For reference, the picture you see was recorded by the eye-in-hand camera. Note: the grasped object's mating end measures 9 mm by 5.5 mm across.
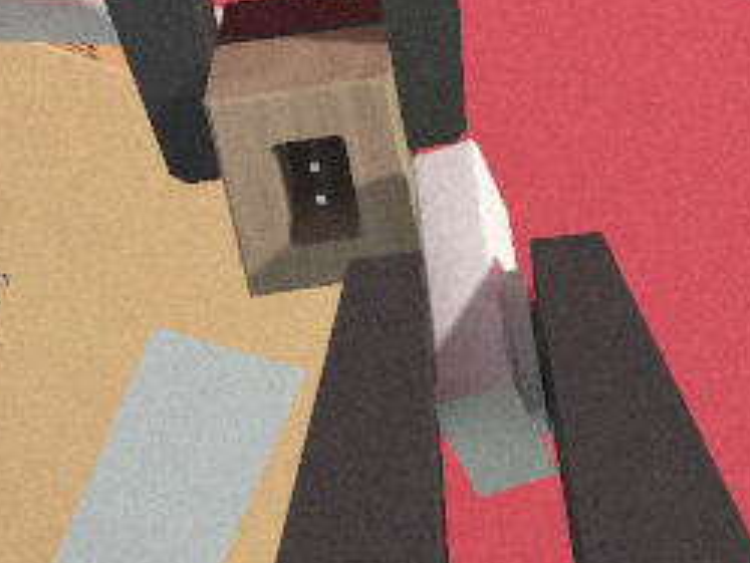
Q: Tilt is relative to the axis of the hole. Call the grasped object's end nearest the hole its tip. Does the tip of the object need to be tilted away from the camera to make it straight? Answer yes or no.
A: yes

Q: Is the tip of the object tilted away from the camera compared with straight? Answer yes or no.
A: no

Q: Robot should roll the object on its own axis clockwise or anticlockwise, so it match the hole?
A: clockwise

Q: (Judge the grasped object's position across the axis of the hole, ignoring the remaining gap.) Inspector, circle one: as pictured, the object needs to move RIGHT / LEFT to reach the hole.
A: Left

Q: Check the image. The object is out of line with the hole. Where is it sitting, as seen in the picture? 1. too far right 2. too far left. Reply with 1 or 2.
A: 1

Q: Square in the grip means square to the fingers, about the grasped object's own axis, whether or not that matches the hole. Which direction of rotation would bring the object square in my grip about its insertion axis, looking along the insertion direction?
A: Clockwise

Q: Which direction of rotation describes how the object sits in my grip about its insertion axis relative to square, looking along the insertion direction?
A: Counterclockwise

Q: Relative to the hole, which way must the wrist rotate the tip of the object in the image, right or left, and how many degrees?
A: Right, 2.8 degrees

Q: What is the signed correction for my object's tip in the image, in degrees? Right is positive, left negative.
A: 2.8°

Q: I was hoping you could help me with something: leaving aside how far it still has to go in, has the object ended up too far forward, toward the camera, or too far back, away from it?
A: forward

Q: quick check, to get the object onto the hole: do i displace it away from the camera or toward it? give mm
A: away from the camera, 1.2 mm
